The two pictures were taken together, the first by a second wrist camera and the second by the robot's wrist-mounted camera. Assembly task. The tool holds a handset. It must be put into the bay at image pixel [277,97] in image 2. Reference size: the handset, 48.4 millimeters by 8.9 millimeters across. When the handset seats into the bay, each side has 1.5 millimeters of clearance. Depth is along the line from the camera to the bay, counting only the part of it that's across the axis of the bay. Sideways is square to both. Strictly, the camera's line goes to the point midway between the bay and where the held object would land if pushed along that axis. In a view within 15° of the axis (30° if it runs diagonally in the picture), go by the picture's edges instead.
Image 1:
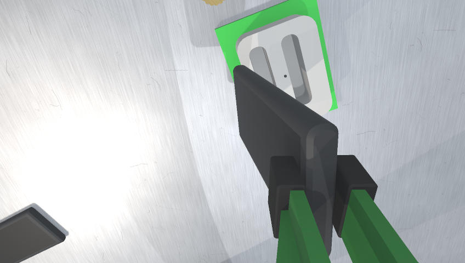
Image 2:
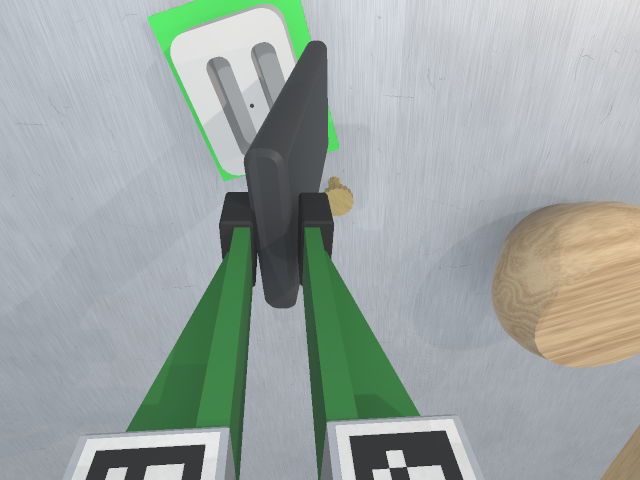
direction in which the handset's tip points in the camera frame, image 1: [-0.18, -0.37, 0.91]
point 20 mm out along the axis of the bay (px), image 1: (271,91)
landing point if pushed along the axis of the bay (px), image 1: (240,92)
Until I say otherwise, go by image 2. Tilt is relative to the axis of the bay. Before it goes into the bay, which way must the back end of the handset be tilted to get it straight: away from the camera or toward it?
The back end must be tilted 3° toward the camera.
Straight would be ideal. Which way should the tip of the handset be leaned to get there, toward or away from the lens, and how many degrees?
Away from the lens, 3°
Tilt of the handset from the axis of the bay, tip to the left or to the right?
right
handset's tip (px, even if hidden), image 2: (318,99)
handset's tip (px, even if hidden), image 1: (242,103)
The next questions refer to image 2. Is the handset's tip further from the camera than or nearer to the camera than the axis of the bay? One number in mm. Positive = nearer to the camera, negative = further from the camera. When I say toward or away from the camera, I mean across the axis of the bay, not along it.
+6.4
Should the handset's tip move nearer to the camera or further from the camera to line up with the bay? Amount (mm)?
further, 6.4 mm
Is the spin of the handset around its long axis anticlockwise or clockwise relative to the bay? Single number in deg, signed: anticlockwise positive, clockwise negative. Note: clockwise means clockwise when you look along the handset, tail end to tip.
-14
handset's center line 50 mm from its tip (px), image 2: (302,148)
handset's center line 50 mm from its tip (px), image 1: (266,132)
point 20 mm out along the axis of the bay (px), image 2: (275,110)
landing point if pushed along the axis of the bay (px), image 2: (316,86)
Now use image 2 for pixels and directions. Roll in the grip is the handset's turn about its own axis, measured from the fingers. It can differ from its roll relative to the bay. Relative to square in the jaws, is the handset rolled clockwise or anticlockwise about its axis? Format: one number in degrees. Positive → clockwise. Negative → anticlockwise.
-5
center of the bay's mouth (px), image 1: (266,82)
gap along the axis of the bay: 22.6 mm
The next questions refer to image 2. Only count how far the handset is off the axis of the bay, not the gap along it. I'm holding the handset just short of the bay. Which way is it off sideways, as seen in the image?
Right.
